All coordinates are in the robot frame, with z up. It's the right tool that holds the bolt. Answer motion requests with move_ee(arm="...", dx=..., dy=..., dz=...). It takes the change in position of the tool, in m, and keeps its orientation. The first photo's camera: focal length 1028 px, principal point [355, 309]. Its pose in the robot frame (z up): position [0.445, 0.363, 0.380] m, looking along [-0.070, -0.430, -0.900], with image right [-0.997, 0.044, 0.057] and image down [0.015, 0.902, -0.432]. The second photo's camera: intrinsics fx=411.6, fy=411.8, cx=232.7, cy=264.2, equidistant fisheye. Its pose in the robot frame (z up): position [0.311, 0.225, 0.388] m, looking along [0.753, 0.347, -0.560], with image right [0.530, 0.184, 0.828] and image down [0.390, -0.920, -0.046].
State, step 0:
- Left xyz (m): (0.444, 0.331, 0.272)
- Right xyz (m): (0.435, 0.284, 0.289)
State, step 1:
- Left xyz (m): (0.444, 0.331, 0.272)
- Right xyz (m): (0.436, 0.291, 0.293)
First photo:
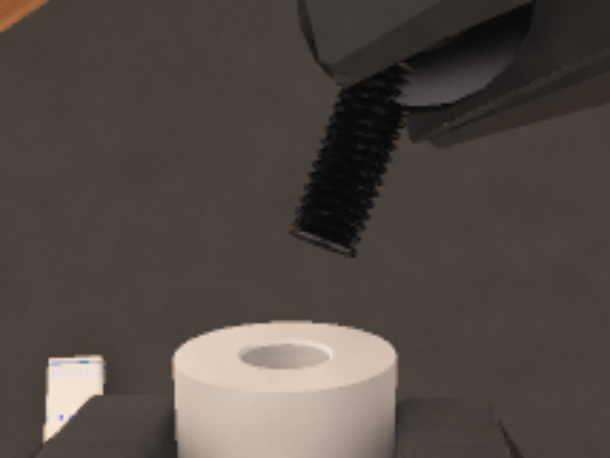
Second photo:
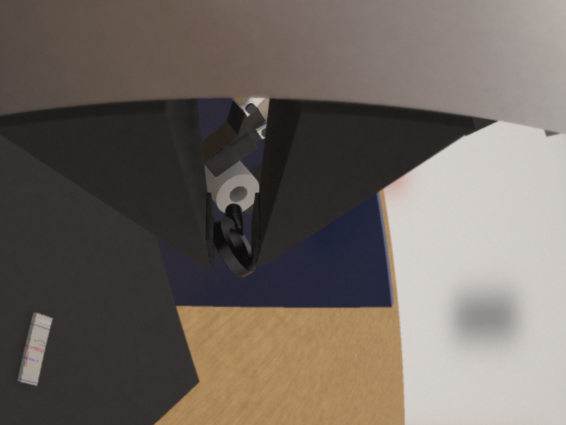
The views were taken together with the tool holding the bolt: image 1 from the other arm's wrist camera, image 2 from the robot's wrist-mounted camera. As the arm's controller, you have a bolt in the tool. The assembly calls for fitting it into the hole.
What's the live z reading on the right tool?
0.293
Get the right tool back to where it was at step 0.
move_ee(arm="right", dx=-0.001, dy=-0.007, dz=-0.004)
